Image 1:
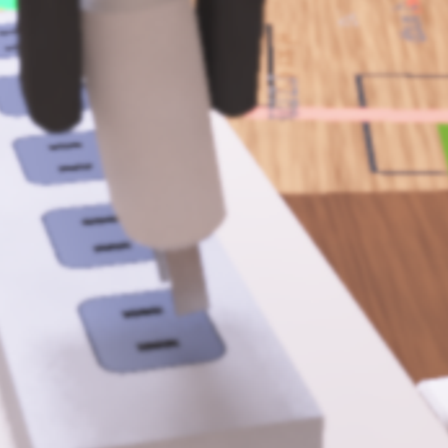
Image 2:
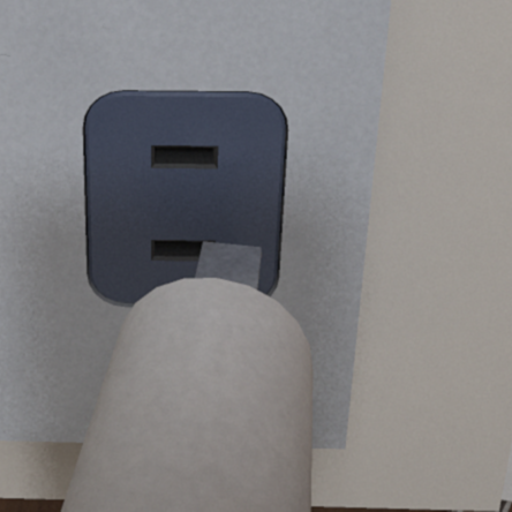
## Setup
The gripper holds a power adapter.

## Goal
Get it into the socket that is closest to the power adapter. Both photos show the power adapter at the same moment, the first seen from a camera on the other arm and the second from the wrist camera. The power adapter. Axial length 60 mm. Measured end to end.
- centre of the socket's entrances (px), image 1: [150, 328]
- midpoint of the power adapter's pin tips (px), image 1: [184, 295]
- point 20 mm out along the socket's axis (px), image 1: [147, 230]
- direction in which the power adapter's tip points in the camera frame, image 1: [0.11, 0.80, 0.60]
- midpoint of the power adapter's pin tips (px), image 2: [230, 297]
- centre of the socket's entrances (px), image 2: [183, 204]
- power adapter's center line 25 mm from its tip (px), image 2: [203, 469]
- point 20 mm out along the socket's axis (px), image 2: [186, 307]
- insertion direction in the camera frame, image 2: [0.04, -0.36, 0.93]
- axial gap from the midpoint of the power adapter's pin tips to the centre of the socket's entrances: 9.5 mm
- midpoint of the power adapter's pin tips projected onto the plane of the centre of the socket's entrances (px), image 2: [225, 250]
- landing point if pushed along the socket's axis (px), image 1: [185, 341]
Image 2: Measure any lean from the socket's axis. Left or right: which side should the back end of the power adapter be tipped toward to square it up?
Right
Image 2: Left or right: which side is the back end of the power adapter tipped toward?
Left
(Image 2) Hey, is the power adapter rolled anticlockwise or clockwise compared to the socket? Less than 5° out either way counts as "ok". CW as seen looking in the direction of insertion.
ok
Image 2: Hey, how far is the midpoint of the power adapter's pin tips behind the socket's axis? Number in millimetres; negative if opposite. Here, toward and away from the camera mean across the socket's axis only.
6.6
